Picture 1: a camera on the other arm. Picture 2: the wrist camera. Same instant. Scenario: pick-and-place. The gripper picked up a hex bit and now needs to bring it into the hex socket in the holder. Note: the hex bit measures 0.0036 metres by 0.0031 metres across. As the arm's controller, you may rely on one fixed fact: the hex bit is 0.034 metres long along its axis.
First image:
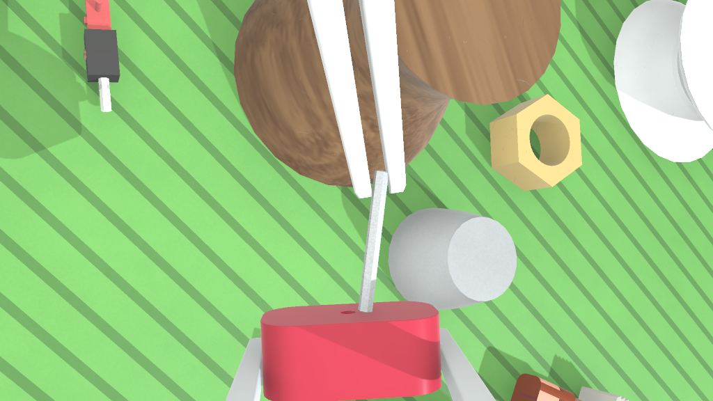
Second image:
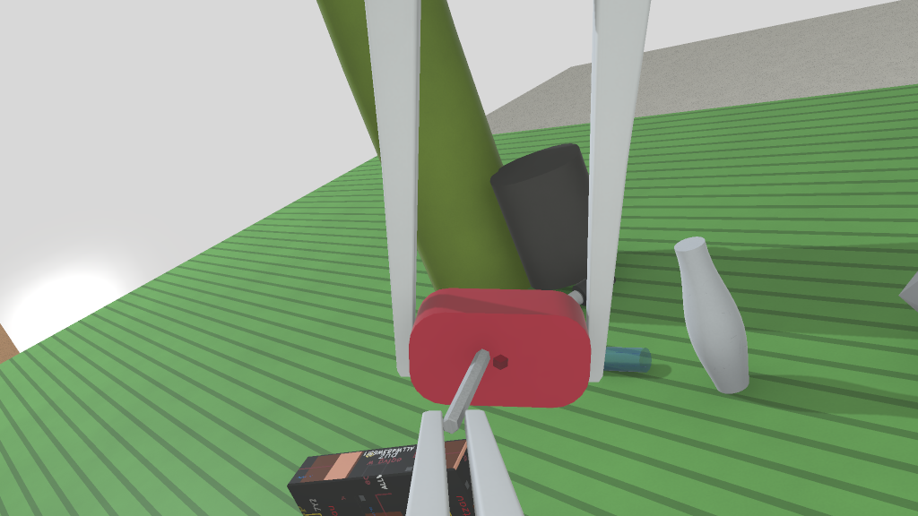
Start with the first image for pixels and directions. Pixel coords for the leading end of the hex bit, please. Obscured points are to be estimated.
(365, 311)
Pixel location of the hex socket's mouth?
(348, 312)
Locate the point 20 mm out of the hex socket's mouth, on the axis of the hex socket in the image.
(344, 231)
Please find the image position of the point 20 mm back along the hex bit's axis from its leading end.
(374, 229)
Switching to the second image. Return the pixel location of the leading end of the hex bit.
(483, 355)
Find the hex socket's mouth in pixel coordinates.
(500, 362)
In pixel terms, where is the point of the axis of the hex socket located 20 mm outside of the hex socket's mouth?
(499, 401)
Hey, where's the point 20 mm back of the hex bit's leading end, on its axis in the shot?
(465, 393)
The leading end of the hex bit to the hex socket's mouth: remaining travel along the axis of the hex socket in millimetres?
0.4 mm
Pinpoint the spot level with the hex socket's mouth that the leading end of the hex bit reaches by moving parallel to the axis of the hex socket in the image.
(483, 354)
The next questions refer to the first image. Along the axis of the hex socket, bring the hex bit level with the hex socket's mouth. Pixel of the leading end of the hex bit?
(365, 313)
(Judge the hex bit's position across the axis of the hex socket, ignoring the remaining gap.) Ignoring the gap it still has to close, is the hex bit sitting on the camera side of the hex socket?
Yes
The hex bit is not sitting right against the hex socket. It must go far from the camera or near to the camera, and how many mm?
Far from the camera, by 1.5 mm.
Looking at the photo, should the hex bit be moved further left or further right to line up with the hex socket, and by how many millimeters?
Further left, 4.1 mm
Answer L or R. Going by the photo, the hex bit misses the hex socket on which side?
R
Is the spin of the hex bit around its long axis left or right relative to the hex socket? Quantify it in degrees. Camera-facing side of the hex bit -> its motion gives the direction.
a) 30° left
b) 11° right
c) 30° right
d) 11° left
b
